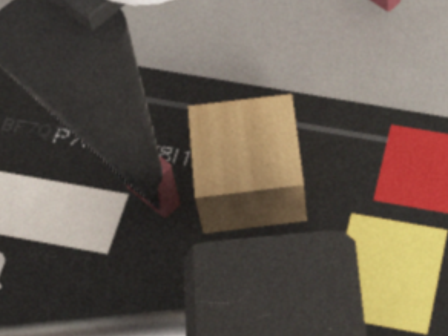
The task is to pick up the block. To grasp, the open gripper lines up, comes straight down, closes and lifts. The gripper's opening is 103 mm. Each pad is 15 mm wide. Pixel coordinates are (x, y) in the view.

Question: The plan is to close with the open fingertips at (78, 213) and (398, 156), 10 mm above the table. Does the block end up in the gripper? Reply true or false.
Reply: true
